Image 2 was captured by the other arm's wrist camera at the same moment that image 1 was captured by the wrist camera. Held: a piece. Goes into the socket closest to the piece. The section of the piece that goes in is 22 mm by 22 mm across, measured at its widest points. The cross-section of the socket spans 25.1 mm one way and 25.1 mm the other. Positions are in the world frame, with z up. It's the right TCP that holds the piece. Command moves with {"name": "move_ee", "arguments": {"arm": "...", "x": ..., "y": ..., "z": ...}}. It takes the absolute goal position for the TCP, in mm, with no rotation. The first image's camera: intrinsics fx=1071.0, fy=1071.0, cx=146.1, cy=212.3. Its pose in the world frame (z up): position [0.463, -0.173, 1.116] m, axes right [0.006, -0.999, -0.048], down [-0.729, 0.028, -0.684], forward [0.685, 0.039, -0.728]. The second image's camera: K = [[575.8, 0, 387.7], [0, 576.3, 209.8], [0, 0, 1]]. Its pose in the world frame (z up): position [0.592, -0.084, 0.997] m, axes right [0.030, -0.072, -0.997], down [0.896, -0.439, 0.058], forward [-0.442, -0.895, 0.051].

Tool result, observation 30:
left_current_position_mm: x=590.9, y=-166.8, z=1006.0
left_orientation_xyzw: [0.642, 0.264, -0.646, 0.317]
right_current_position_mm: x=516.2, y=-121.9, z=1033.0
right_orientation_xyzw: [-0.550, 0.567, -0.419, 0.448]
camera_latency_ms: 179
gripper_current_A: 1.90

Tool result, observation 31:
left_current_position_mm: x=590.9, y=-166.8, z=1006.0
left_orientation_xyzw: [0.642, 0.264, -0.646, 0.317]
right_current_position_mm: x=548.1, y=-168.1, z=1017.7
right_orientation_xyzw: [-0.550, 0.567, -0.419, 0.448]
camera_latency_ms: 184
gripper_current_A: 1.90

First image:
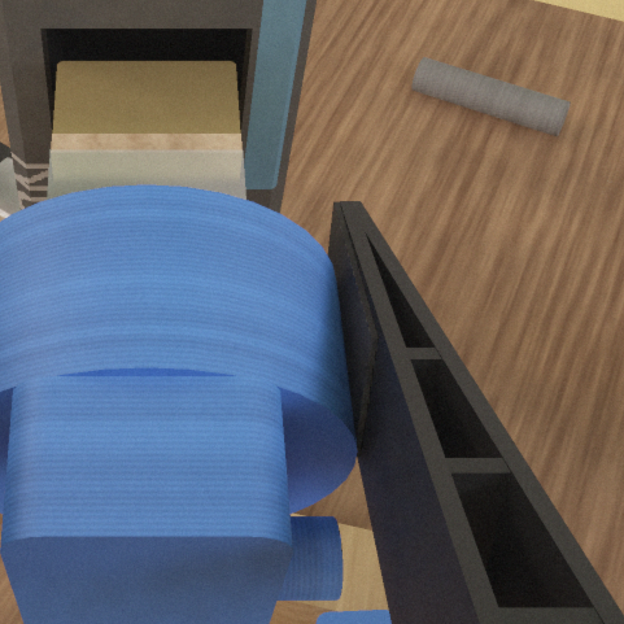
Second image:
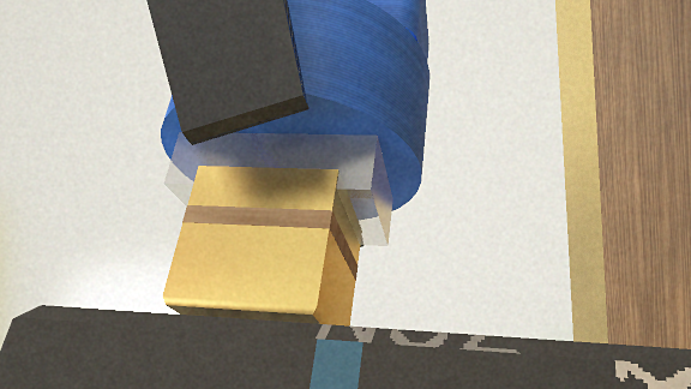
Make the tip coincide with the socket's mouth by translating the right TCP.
{"name": "move_ee", "arguments": {"arm": "right", "x": 551.0, "y": -168.1, "z": 1018.1}}
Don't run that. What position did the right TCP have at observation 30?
x=516.2, y=-121.9, z=1033.0
